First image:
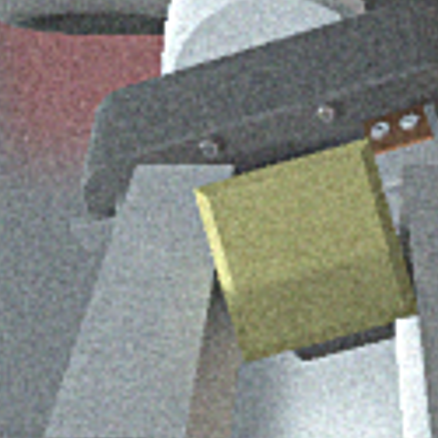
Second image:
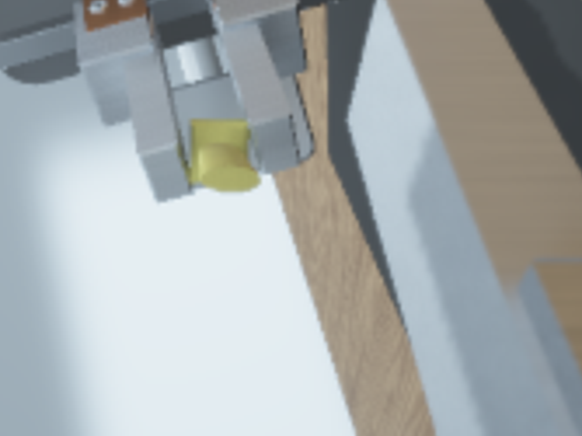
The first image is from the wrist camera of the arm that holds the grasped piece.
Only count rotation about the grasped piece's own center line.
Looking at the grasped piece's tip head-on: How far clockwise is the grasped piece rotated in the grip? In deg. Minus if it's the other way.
+15.7
